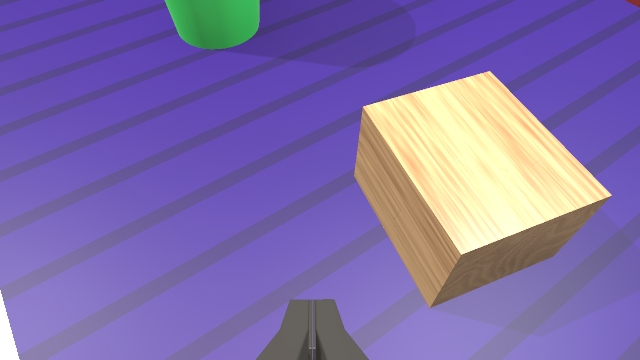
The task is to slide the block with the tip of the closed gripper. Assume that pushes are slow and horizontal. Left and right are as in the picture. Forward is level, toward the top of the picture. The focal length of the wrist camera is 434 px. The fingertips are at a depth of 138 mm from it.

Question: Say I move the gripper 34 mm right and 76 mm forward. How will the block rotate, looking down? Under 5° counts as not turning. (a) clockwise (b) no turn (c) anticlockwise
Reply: a

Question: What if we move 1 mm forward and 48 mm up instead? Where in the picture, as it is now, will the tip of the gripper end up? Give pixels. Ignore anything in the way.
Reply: [312, 246]
